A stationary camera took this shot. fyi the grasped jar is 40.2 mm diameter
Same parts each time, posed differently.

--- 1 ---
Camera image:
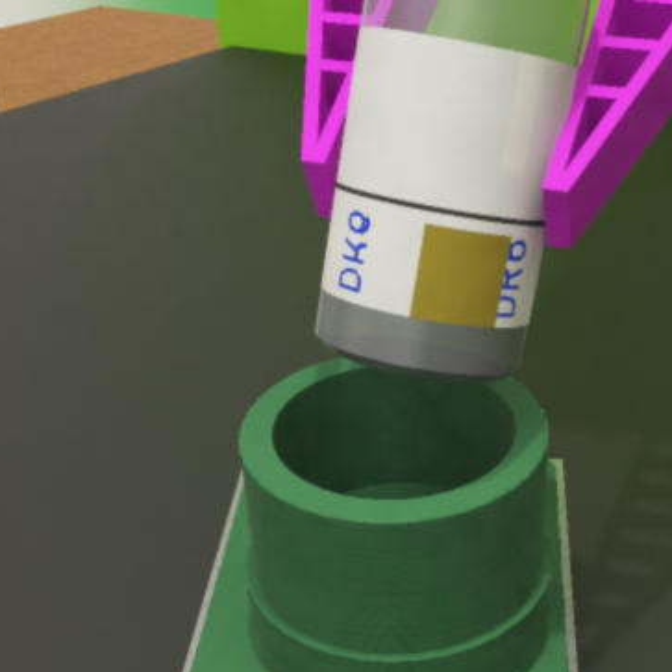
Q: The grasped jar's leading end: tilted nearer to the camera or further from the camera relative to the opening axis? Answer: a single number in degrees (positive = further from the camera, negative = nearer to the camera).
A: -19

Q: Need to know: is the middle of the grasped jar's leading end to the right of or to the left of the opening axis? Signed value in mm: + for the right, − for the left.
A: 5

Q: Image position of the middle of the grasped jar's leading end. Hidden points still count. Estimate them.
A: (416, 357)

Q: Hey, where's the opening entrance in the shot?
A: (394, 426)

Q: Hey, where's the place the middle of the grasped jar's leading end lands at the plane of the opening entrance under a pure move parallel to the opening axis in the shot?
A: (418, 437)

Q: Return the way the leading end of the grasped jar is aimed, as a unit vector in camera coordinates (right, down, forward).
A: [-0.18, 0.95, 0.25]

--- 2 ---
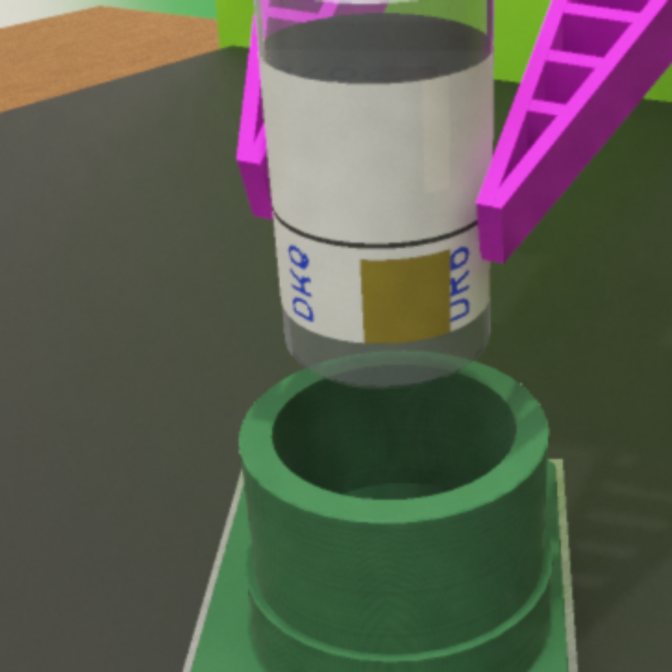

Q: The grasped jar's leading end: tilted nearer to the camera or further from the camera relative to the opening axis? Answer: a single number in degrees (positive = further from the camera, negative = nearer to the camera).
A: 0

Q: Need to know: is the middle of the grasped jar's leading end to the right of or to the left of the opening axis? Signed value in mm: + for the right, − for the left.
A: -1

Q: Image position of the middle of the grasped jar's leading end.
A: (388, 340)

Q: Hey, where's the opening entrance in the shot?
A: (394, 426)

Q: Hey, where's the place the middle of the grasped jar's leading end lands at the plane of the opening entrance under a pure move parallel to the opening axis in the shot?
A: (391, 420)

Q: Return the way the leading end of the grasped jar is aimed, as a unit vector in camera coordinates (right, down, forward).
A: [0.00, 0.83, 0.56]

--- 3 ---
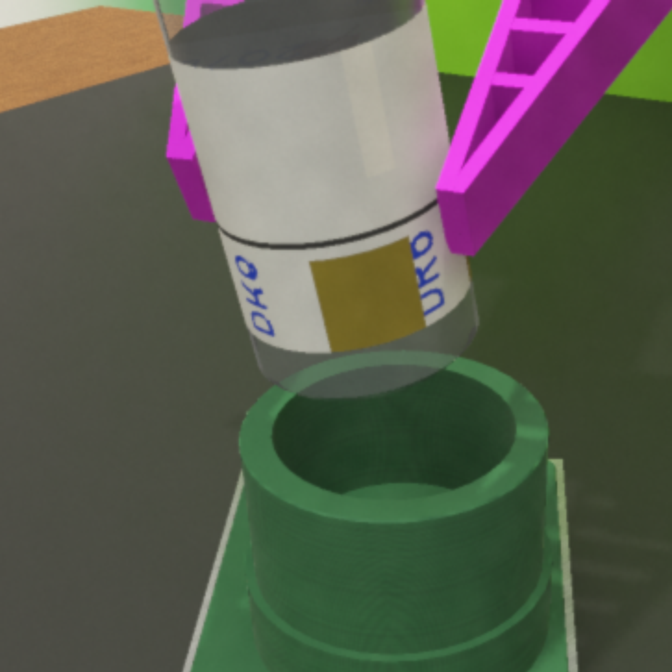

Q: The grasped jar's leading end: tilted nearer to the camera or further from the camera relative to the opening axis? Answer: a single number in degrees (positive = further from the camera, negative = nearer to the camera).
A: 0

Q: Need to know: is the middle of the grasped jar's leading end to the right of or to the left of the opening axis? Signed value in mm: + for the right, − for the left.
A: -4

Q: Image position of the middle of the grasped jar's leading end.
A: (369, 344)

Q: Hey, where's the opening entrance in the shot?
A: (394, 426)

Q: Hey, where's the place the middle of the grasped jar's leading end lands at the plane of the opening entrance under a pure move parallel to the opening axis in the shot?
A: (376, 477)

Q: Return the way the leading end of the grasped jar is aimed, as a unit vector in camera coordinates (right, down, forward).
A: [0.15, 0.81, 0.57]

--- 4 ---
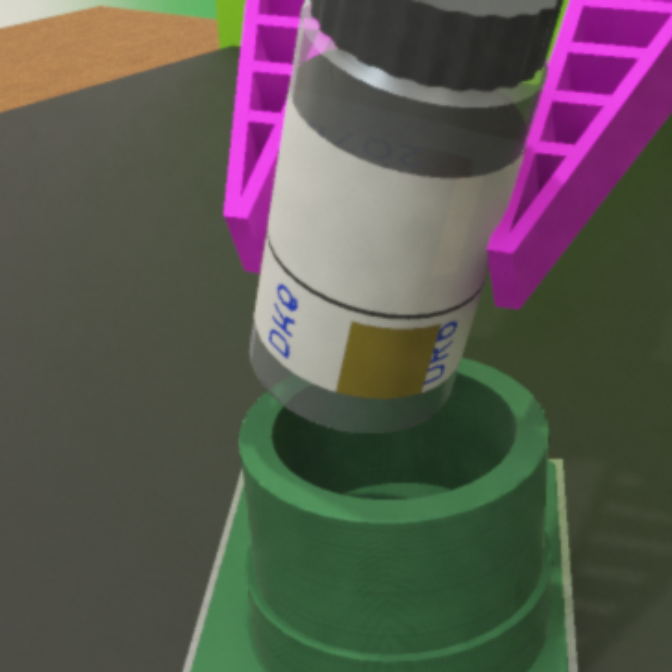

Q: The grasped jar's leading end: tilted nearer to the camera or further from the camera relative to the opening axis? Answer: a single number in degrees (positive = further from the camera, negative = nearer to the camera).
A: 11

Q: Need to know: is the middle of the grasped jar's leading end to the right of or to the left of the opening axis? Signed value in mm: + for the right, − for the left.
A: -8

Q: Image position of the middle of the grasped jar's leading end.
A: (351, 368)

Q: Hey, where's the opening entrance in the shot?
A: (394, 426)

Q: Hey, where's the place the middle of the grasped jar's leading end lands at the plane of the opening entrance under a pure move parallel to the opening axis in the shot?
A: (354, 431)

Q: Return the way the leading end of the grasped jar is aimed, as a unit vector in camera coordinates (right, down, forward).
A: [-0.23, 0.70, 0.67]

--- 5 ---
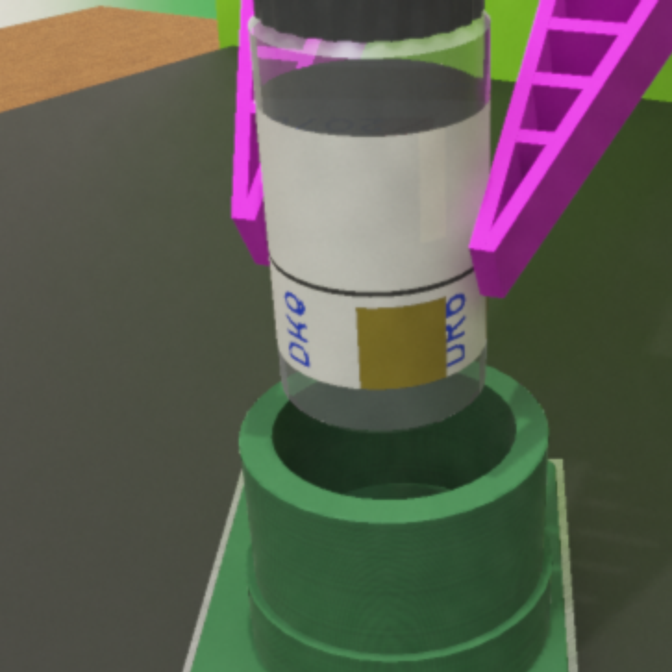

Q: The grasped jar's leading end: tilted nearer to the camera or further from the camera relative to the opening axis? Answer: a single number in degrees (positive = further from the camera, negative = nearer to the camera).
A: 0

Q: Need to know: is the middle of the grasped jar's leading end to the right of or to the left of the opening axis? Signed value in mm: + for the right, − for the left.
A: -2

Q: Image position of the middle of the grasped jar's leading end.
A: (384, 382)

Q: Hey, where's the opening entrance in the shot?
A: (394, 426)

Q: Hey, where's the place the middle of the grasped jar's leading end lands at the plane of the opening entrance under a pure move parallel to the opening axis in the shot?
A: (386, 431)

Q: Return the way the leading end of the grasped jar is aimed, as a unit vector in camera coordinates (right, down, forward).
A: [0.00, 0.82, 0.57]
